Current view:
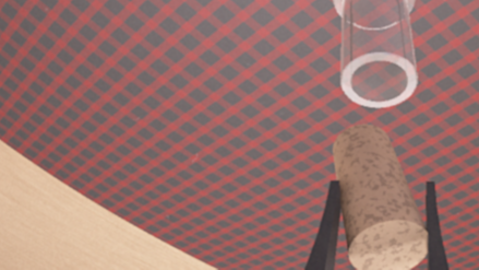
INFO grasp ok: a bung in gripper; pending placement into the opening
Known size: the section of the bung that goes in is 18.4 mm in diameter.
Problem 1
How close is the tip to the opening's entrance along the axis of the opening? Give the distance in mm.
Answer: 24.5 mm
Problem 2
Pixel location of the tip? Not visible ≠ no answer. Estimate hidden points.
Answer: (361, 148)
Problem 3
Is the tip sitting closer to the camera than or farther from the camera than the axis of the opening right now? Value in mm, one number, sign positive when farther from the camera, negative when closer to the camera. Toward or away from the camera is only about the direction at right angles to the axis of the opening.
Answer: 2.9
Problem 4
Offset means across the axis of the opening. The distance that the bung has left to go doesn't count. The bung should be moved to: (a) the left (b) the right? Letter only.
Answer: b
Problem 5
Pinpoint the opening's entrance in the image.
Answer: (379, 82)
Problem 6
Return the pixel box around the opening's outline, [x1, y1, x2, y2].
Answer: [350, 60, 408, 102]
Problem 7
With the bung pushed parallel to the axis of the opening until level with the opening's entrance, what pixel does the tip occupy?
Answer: (360, 89)
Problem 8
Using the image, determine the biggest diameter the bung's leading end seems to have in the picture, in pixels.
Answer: 58 px
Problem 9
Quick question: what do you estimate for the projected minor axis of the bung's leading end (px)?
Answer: 45 px
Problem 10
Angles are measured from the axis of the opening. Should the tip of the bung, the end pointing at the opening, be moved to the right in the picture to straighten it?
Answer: Yes
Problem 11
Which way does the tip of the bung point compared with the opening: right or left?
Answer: Left
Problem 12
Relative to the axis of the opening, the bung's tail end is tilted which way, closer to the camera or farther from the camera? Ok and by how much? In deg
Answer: closer, 14°
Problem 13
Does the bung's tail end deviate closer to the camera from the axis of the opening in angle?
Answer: yes
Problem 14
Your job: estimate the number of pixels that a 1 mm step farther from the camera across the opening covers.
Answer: 2.2
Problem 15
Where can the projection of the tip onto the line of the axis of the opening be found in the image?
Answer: (383, 140)
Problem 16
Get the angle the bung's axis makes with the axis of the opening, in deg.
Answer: 16°
